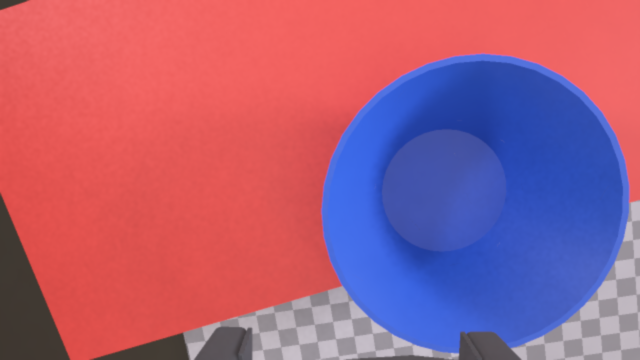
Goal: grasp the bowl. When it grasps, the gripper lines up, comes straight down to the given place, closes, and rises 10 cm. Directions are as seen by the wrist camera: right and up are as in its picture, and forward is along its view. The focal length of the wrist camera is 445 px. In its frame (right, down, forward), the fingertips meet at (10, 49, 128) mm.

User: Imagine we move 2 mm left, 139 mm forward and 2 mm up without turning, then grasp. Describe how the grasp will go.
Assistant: It swings in the fingers, since they grip too far from its center of mass.

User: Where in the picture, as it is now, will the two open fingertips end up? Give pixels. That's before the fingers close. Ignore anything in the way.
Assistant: (284, 258) and (382, 260)
